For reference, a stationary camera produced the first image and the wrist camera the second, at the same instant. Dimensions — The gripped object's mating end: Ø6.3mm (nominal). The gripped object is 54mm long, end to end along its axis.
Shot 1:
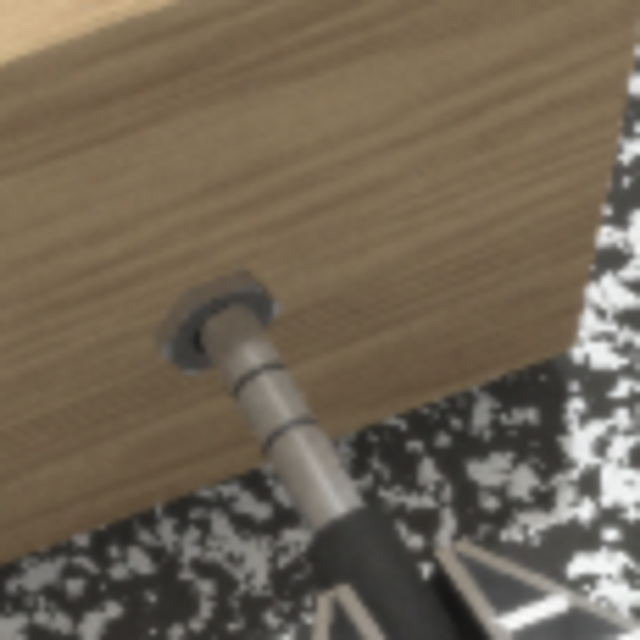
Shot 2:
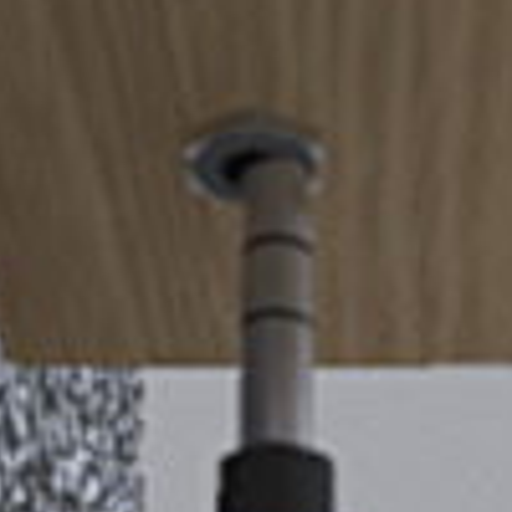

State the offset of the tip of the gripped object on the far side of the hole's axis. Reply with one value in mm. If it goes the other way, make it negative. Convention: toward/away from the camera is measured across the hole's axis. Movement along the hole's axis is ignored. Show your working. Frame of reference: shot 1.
Shot 1: tip at [222, 319], hole at [220, 330]
Shot 2: tip at [277, 170], hole at [254, 169]
Let g be the gap along the axis, d the offset away from shot 1's camera, and s the offset to the right in shot 1
s ≈ 0.7 mm
In shot 1 it looks -0.9 mm out along the axis: 0.85 g + 0.52 d = -0.9
In shot 2 it looks 2.2 mm across the axis (right is positive): -0.92 d + 0.38 s = 2.2
Solving: g = 0.2 mm, d = -2.1 mm
So: -2.1

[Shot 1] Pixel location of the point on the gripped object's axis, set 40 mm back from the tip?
[390, 611]

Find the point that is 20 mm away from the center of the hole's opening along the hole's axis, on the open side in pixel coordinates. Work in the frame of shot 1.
[303, 474]

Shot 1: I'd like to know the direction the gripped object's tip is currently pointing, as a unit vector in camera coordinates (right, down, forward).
[-0.42, -0.84, 0.34]

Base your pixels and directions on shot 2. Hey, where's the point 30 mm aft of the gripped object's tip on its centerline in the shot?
[275, 466]

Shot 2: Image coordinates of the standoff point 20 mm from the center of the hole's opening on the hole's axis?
[251, 358]

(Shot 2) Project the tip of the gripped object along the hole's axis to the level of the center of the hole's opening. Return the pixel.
[277, 169]

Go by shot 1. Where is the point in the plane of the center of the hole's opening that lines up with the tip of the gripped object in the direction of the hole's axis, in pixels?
[221, 317]
